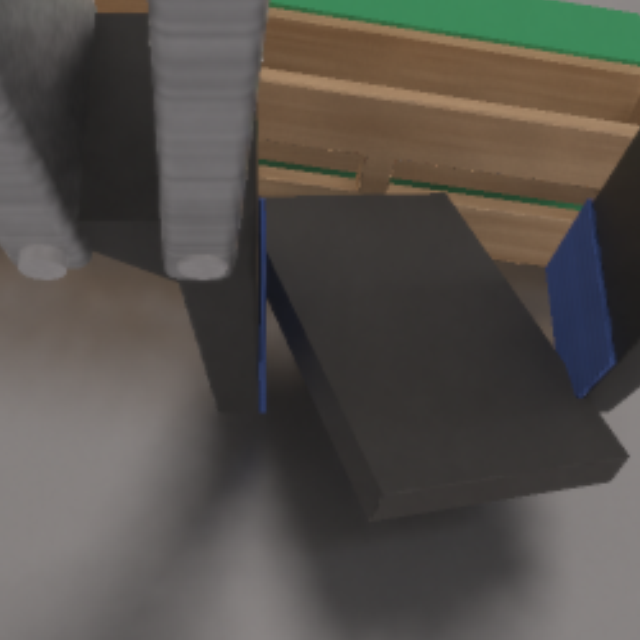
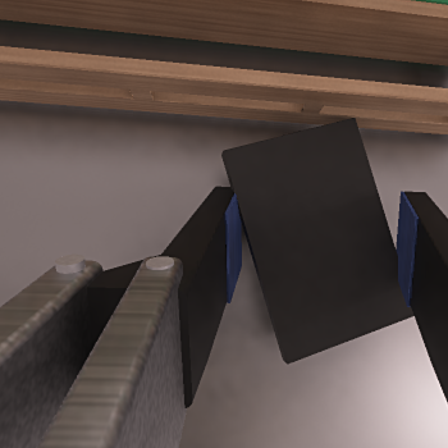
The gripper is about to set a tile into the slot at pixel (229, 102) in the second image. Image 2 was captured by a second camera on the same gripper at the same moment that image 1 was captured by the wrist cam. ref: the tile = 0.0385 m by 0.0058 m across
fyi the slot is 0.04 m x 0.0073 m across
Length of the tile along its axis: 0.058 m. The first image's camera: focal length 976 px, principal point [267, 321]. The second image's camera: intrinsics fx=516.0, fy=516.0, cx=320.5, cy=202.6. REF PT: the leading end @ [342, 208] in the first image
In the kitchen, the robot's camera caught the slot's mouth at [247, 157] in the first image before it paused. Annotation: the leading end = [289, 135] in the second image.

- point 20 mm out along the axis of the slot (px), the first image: [245, 227]
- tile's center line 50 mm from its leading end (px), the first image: [476, 438]
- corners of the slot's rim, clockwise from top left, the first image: [132, 121], [366, 155], [356, 190], [129, 158]
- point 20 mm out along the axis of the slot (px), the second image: [225, 175]
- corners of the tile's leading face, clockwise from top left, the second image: [222, 150], [355, 117], [348, 122], [221, 154]
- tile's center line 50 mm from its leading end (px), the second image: [341, 308]
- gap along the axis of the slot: 0.007 m
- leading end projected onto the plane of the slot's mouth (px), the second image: [290, 110]
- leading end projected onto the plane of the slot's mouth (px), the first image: [340, 183]

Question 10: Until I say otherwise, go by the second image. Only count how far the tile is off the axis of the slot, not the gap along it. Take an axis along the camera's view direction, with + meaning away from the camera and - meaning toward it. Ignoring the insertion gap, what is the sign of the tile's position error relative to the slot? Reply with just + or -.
+

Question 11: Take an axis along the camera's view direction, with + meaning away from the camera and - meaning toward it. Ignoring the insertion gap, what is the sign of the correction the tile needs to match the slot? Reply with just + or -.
-

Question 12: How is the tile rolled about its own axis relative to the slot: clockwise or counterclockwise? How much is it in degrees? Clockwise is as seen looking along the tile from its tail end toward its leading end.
clockwise, 3.4 deg

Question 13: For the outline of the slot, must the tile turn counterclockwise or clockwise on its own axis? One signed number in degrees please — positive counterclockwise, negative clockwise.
3.4

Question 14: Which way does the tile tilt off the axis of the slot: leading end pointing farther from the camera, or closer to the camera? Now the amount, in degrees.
closer, 3.6 deg

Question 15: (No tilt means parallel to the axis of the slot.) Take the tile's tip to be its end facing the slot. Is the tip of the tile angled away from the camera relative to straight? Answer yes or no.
no

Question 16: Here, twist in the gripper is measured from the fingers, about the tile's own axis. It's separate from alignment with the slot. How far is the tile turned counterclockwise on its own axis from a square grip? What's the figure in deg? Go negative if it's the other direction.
-13.7

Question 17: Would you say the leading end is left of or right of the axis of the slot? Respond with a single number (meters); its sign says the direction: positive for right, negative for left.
0.017

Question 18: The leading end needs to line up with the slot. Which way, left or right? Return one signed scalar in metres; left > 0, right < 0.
0.017

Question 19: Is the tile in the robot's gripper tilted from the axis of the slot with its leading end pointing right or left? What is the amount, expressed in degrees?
left, 18.9 deg

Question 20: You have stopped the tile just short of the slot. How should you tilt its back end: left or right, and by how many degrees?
Left, 18.9°
